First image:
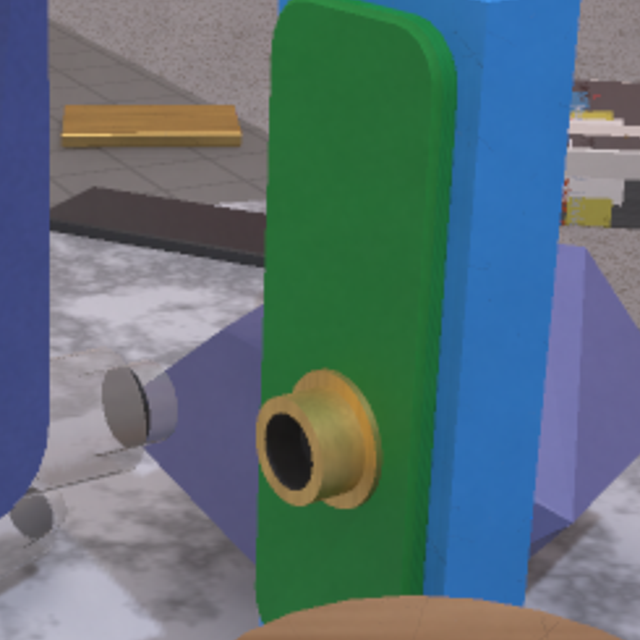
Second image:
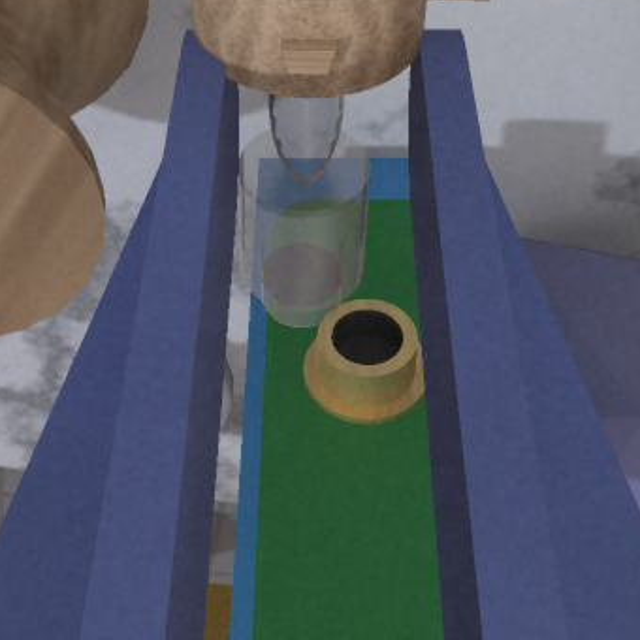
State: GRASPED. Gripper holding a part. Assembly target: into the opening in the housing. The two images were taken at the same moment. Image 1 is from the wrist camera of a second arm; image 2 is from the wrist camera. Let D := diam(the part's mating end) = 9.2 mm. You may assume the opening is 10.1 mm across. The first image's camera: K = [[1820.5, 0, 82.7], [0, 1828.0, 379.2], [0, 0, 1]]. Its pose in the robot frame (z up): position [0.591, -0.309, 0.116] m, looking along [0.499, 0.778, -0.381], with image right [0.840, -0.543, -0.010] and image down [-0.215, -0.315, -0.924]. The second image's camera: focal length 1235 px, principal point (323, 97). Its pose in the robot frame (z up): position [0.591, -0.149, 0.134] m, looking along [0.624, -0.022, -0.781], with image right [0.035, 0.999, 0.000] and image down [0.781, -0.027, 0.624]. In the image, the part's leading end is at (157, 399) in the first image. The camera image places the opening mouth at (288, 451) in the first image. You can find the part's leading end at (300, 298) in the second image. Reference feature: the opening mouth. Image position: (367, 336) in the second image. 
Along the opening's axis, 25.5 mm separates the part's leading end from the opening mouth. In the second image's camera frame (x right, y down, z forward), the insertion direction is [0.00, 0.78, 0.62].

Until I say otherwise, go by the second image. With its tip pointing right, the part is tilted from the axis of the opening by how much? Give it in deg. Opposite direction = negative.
-2
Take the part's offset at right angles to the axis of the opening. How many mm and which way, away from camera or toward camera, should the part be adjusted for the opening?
16.2 mm away from the camera.
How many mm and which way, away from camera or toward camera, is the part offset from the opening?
16.2 mm toward the camera.
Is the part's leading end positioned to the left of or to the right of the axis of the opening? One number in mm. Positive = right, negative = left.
-8.5
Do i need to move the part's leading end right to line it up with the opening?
Yes
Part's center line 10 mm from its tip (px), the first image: (79, 417)
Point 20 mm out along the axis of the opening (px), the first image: (154, 488)
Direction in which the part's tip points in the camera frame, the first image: [0.87, -0.19, 0.45]
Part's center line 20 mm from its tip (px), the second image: (304, 171)
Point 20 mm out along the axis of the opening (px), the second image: (370, 234)
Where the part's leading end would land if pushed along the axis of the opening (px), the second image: (303, 432)
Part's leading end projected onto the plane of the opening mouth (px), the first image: (337, 354)
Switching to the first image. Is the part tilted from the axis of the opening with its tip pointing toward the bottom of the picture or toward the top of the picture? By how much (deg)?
1° down
